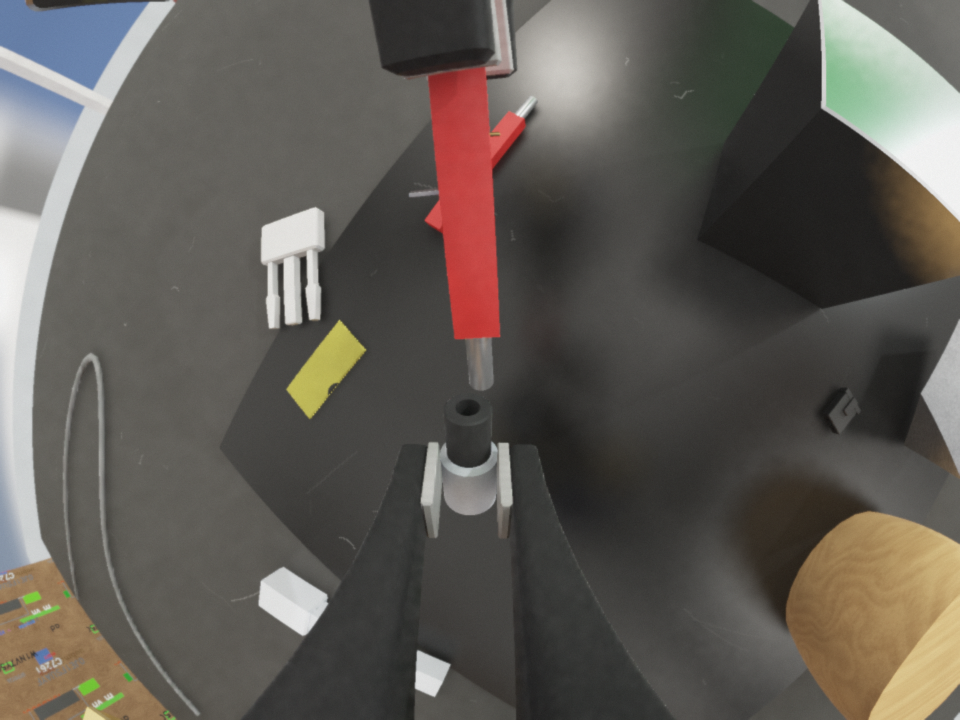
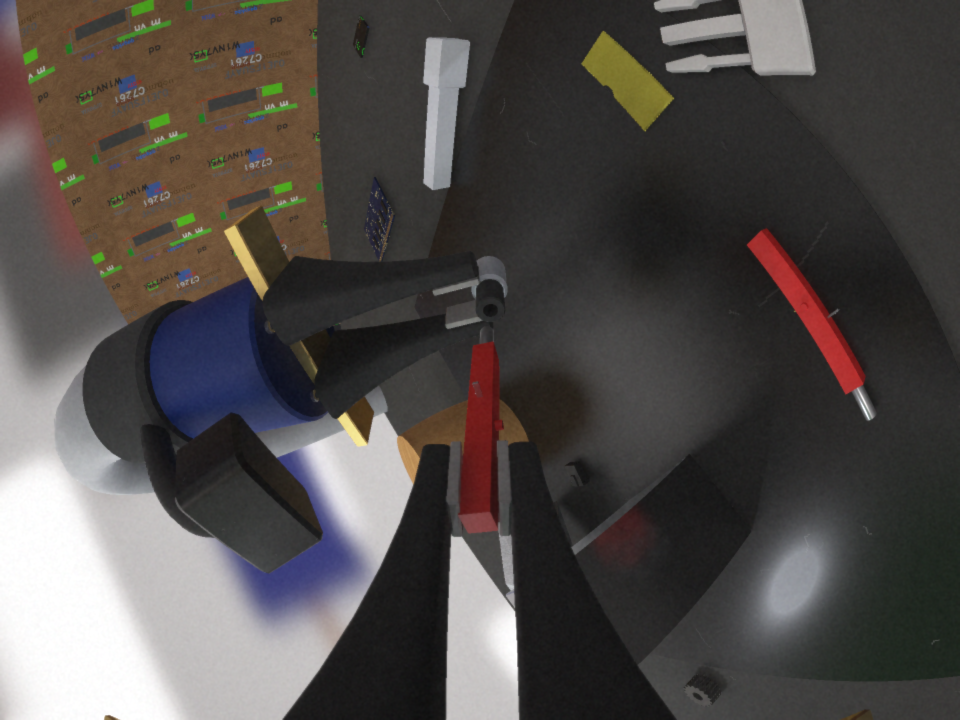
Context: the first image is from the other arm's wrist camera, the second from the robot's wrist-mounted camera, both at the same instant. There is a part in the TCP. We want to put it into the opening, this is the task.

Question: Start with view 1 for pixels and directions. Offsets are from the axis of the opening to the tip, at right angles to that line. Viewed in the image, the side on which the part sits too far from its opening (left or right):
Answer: Right
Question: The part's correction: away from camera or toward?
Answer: Away from the camera.
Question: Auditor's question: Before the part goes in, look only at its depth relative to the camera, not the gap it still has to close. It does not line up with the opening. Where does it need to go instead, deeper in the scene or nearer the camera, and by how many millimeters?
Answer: Deeper in the scene, 2 mm
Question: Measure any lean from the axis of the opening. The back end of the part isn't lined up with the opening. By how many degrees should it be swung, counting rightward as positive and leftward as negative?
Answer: +4°
